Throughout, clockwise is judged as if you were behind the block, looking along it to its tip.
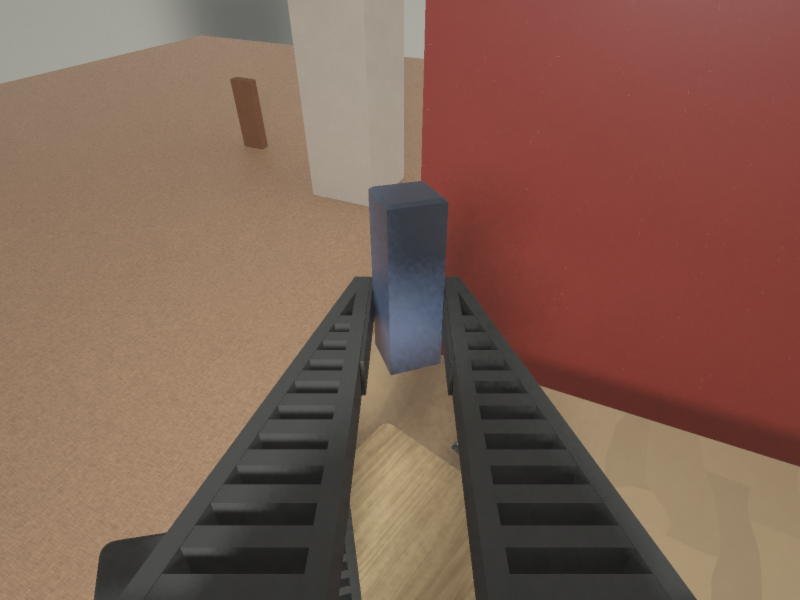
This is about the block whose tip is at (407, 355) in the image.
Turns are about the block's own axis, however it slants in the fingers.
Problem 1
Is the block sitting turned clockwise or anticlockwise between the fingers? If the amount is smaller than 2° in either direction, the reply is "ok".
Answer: Anticlockwise
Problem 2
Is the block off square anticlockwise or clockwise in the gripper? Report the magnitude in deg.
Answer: 20° anticlockwise
